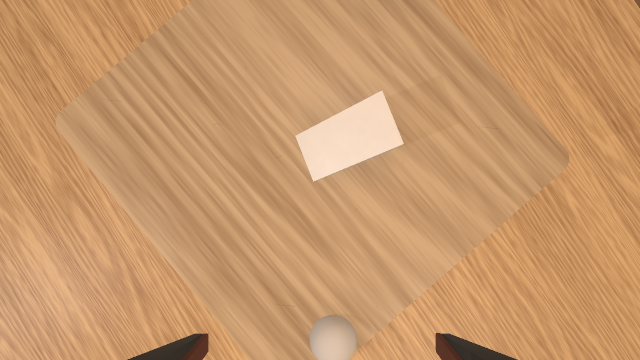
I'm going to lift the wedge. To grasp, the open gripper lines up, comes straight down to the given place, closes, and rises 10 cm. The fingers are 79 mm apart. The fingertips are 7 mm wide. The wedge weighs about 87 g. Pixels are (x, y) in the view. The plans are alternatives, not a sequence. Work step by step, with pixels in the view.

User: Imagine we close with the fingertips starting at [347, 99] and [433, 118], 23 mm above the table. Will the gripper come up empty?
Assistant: Way in: clear.
The fingers overlap it by 24 mm from their tips.
They meet a corner or a slope.
That's too steep for friction to hold.
Answer: Yes

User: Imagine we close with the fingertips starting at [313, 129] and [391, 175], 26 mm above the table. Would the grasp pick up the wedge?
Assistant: Way in: clear.
The fingers overlap it by 6 mm from their tips.
They meet a corner or a slope.
That's too steep for friction to hold.
Answer: No
